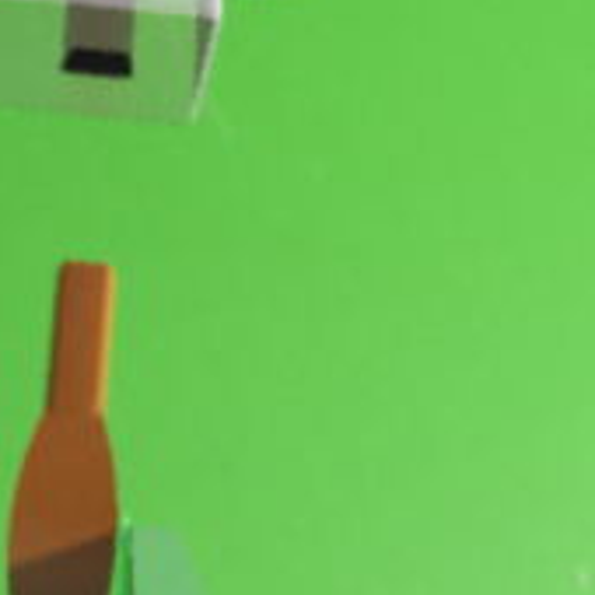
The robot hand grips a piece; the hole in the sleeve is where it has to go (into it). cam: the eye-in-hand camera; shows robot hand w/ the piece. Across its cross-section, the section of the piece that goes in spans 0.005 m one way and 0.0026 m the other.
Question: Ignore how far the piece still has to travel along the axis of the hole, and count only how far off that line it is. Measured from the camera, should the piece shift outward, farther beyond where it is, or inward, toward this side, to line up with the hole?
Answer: Inward
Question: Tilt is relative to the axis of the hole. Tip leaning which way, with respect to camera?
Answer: Toward the camera.
